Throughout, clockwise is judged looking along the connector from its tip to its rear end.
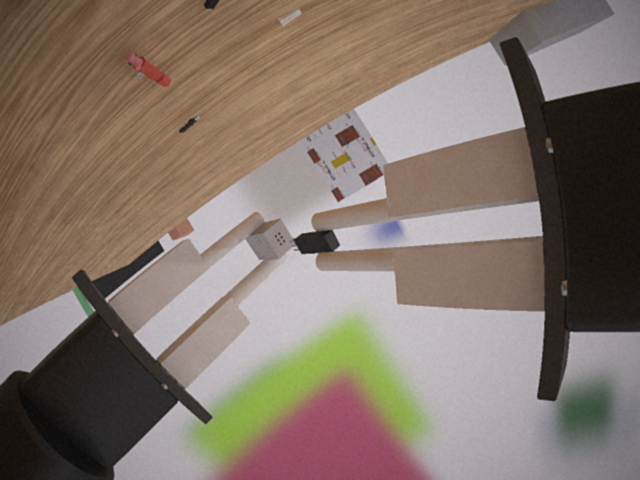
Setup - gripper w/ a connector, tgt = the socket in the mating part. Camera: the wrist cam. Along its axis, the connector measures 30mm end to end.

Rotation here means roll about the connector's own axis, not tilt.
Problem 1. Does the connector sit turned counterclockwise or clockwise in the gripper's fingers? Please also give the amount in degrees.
clockwise, 28 degrees
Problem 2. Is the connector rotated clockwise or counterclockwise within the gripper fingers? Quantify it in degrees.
clockwise, 28 degrees
